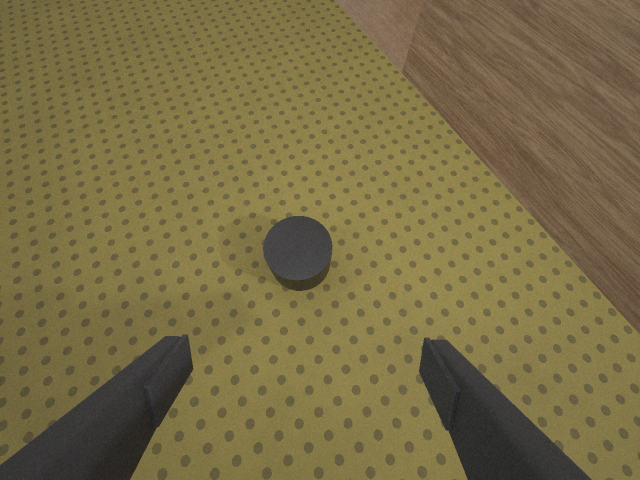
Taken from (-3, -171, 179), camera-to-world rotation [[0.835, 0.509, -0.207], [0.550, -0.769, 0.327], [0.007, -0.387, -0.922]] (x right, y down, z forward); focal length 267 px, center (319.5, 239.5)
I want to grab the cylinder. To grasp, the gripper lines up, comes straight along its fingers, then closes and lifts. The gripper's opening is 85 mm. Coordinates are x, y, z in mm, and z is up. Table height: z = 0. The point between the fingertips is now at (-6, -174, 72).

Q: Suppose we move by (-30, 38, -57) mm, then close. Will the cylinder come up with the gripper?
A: Yes.

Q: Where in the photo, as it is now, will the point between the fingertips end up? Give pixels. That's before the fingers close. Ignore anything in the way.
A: (305, 270)

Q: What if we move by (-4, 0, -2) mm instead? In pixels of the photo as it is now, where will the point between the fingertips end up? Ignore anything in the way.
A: (297, 346)
